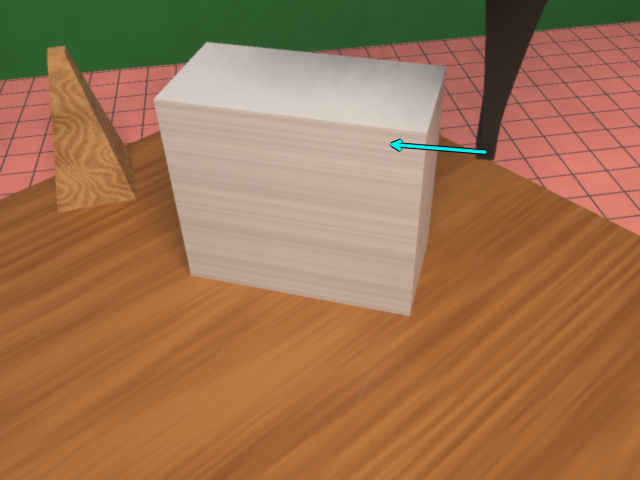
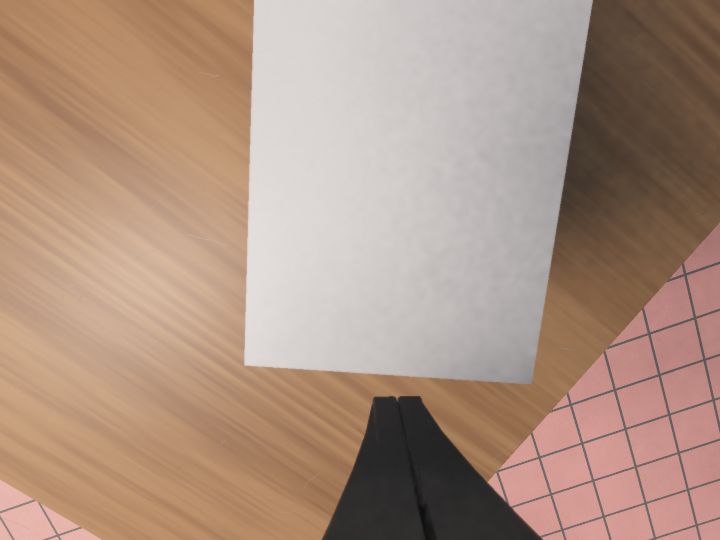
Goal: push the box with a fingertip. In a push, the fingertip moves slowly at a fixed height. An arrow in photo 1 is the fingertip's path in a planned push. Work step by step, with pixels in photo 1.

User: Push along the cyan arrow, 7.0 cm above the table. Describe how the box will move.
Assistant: Center of mass: (308, 179)
Path: (484, 152) to (392, 144)
The line of the push goes through the center of mass.
That leaves almost no lever to turn it.
Answer: It slides along with almost no turn.
